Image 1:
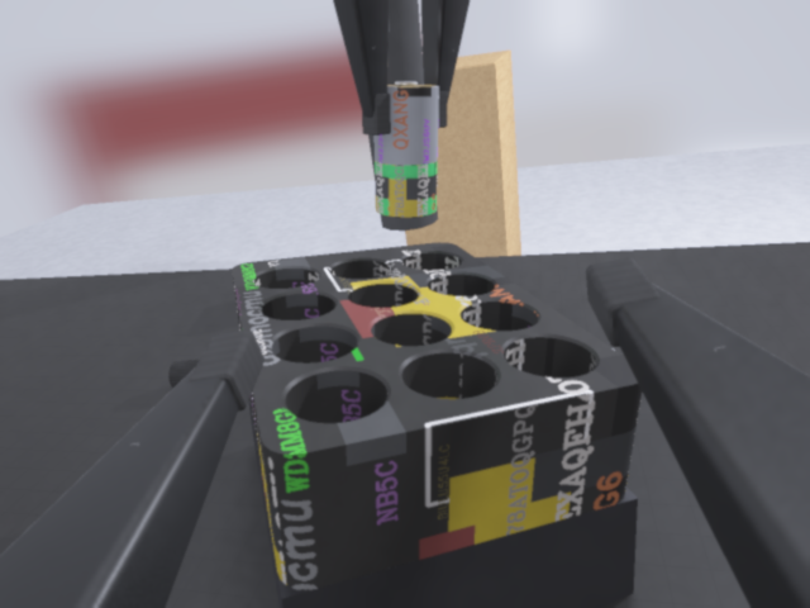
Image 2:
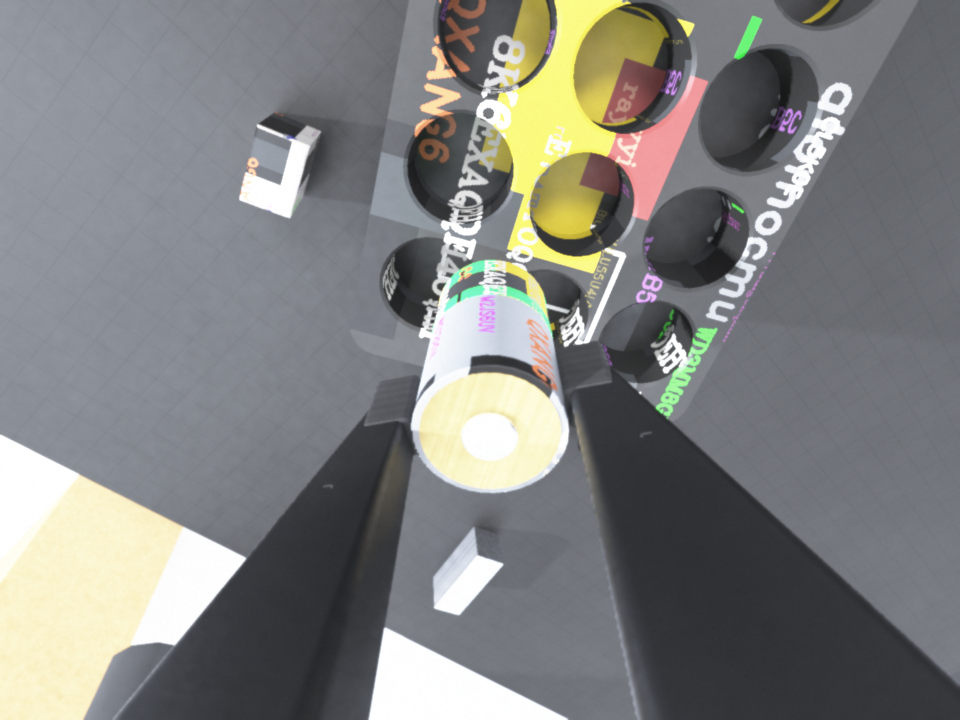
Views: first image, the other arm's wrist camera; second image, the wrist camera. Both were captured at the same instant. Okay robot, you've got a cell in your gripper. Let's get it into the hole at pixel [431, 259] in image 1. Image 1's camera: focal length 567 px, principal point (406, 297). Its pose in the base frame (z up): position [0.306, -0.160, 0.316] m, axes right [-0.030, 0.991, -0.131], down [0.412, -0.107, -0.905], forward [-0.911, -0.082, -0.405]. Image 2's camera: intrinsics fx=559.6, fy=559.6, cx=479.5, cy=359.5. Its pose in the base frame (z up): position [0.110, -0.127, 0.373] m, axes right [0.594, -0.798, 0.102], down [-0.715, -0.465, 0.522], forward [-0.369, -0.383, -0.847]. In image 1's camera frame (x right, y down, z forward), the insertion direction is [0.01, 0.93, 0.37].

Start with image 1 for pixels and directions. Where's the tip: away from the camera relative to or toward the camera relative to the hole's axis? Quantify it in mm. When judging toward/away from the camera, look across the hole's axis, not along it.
14.6 mm toward
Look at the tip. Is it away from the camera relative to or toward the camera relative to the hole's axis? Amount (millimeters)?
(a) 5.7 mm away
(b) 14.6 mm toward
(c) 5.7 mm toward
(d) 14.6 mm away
b
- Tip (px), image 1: (405, 210)
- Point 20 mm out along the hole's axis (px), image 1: (432, 218)
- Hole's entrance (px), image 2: (430, 287)
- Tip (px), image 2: (492, 310)
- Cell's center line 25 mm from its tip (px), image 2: (491, 360)
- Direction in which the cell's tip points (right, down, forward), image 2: [0.03, -0.48, 0.87]
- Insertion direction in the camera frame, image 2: [0.02, -0.49, 0.87]
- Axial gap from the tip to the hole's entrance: 26.9 mm
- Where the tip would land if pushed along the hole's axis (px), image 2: (492, 271)
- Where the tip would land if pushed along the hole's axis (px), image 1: (406, 270)
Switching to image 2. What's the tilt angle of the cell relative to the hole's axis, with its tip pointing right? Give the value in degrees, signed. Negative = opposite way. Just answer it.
+0.3
